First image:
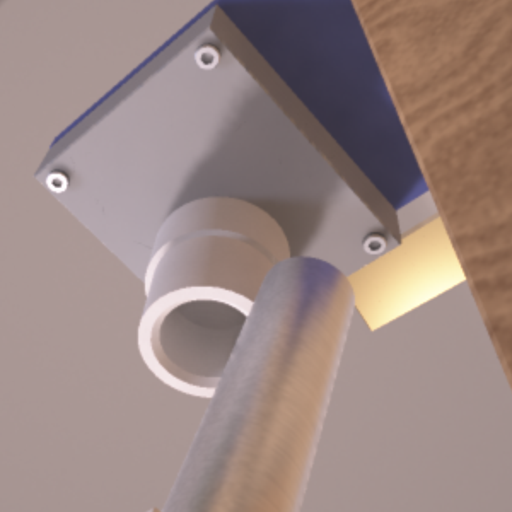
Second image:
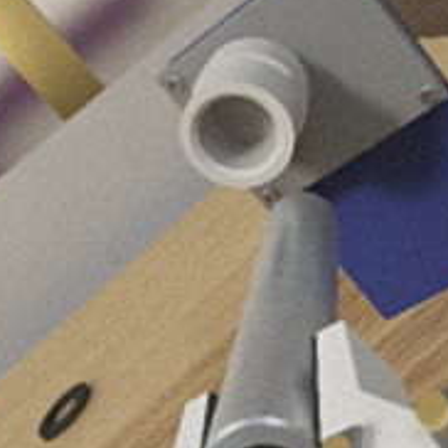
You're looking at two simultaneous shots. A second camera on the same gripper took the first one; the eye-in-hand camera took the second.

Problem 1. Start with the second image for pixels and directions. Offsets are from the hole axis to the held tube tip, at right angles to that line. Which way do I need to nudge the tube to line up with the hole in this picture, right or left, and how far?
Left, 27.1 mm

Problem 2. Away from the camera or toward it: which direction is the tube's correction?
Toward the camera.

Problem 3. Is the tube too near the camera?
No

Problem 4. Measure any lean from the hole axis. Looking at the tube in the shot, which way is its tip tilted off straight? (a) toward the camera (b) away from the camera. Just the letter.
b

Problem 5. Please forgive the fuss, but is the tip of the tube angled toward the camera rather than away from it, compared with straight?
No

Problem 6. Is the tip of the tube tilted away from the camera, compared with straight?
Yes
